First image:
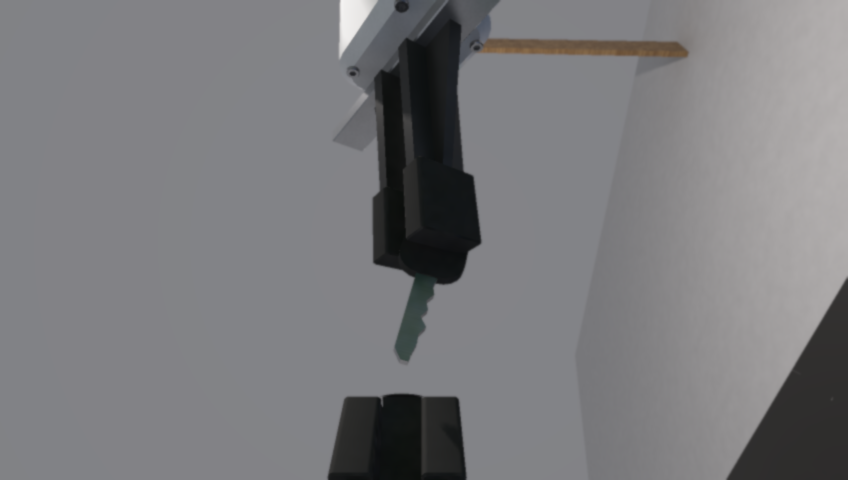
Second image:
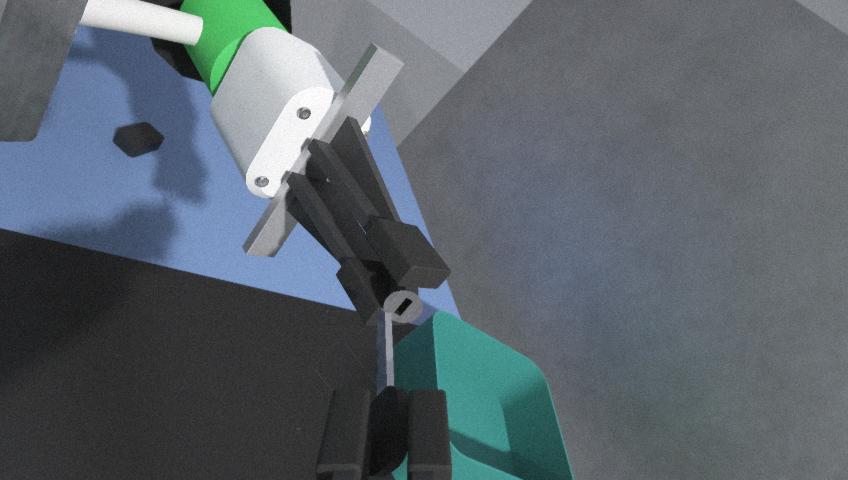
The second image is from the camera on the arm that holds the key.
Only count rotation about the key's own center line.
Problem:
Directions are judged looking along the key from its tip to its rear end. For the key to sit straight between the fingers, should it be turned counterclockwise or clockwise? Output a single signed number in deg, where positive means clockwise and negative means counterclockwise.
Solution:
28.3

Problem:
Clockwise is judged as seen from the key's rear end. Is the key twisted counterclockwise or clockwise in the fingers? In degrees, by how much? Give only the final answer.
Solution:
clockwise, 28.3°
